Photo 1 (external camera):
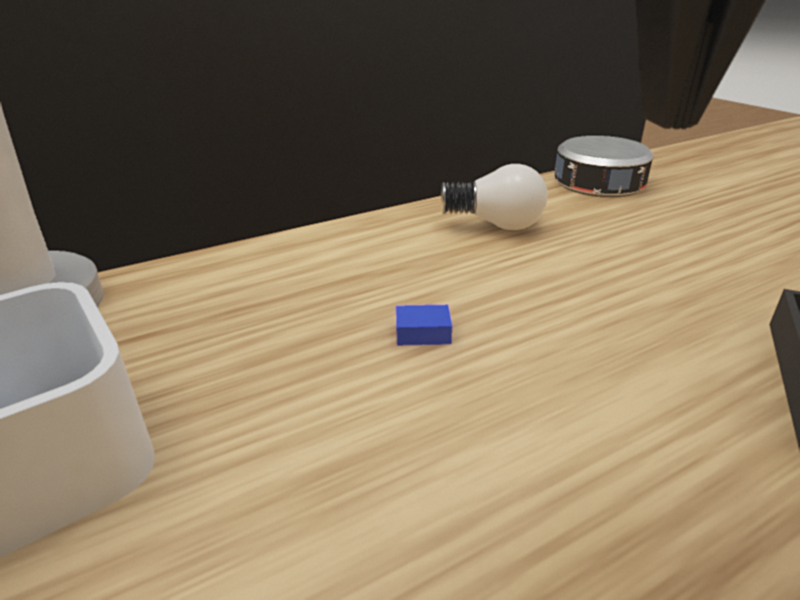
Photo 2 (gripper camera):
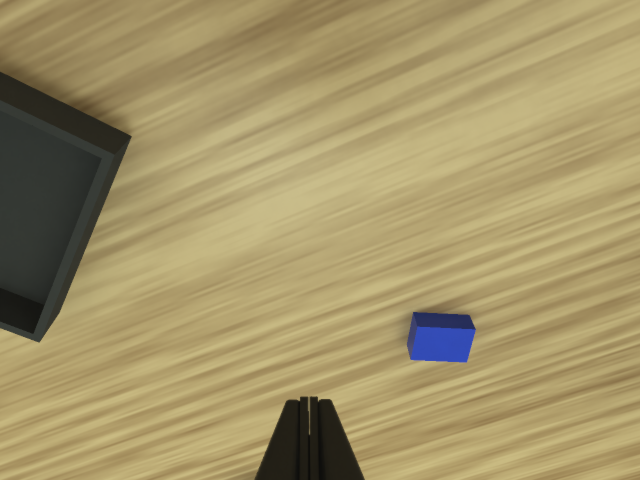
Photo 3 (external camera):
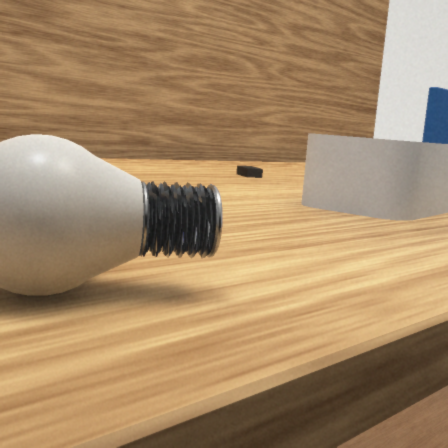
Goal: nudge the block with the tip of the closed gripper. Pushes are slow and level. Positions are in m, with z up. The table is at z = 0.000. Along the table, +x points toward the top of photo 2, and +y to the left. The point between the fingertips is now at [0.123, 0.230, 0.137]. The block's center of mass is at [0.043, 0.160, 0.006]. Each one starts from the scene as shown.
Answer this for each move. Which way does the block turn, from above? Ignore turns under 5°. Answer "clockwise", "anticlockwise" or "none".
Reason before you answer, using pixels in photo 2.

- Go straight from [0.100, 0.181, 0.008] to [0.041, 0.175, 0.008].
Center of mass: [440, 337]
Path: [409, 248] to [412, 342]
Looking along the push, its line passes 0.015 m right of the center of mass.
Pushing on the right turns it counterclockwise.
Answer: anticlockwise

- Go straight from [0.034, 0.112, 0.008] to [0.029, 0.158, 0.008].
Center of mass: [440, 337]
Path: [524, 350] to [440, 359]
Looking along the push, its line passes 0.014 m left of the center of mass.
Pushing on the left turns it clockwise.
Answer: clockwise

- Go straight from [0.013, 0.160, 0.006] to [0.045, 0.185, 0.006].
Center of mass: [440, 337]
Path: [433, 378] to [393, 333]
Looking along the push, its line passes 0.019 m left of the center of mass.
Pushing on the left turns it clockwise.
Answer: clockwise
